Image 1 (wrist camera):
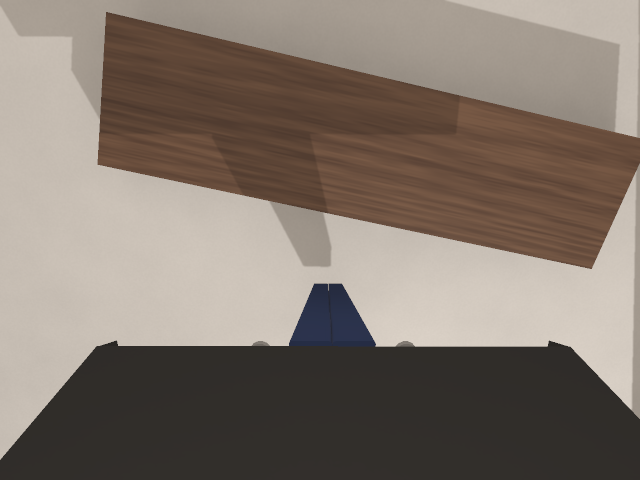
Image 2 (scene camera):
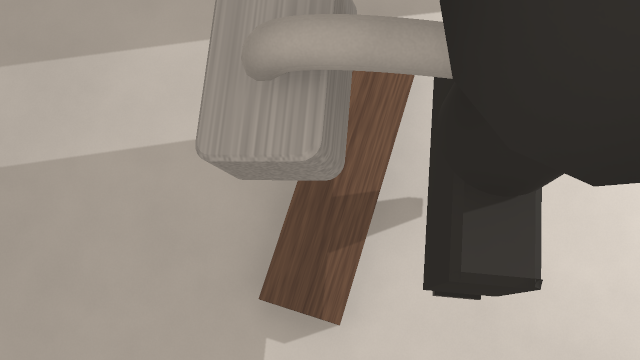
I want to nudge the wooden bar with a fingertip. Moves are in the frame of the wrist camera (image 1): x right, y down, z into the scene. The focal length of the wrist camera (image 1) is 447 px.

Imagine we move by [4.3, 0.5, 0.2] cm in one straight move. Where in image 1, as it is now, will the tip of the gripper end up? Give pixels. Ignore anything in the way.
[445, 306]

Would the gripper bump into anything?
No
